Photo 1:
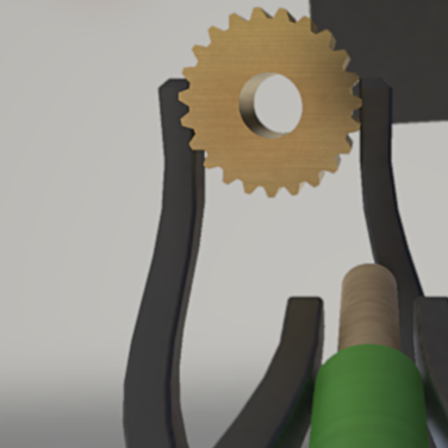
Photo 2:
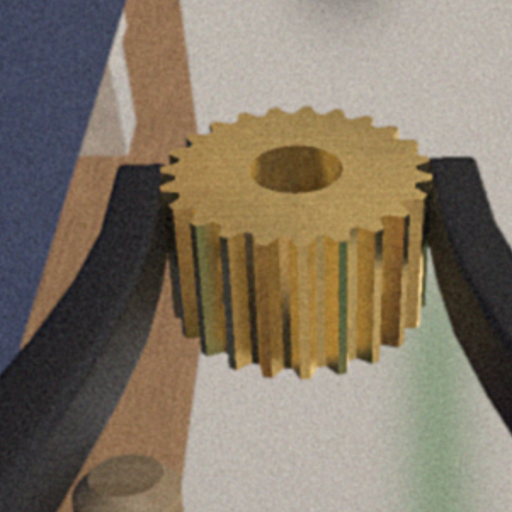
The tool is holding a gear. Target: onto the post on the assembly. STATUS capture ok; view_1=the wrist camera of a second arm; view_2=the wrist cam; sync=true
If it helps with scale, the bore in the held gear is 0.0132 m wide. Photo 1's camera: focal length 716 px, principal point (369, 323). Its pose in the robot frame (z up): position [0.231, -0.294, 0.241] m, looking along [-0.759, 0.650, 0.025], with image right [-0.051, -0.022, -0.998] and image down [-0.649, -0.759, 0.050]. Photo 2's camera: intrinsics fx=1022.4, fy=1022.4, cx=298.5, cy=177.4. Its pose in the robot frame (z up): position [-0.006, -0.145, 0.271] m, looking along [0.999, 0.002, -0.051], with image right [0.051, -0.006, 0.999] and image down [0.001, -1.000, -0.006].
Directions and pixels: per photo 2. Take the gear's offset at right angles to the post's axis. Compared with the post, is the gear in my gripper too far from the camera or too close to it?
It's too far from the camera.

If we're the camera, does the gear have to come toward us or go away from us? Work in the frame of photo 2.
toward us

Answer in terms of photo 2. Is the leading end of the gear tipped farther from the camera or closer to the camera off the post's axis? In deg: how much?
Farther, 14 degrees
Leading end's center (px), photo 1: (270, 106)
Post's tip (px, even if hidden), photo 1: (369, 283)
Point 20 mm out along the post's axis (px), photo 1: (369, 245)
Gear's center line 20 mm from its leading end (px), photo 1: (281, 104)
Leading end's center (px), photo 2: (298, 293)
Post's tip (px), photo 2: (125, 474)
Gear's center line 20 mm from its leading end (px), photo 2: (296, 180)
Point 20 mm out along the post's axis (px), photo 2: (111, 316)
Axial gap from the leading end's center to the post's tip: 5.1 mm
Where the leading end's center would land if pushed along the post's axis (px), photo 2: (299, 324)
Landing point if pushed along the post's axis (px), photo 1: (267, 113)
